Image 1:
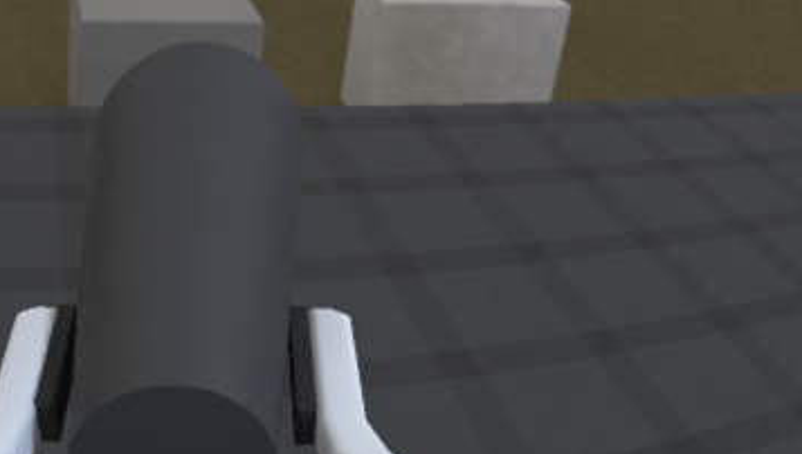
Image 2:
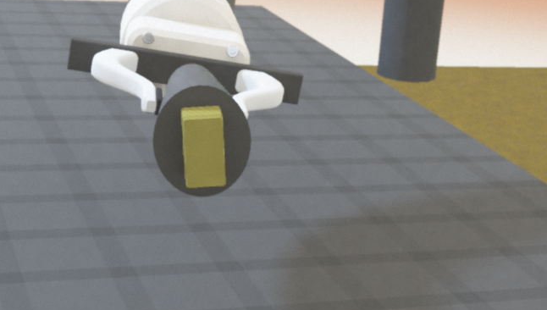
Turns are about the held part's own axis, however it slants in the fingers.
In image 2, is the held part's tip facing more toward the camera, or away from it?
toward
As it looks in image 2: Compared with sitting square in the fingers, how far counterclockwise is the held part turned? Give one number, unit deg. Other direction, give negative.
+12.4
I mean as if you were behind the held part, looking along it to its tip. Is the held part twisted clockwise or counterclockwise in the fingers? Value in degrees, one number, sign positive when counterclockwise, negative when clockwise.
-12.4
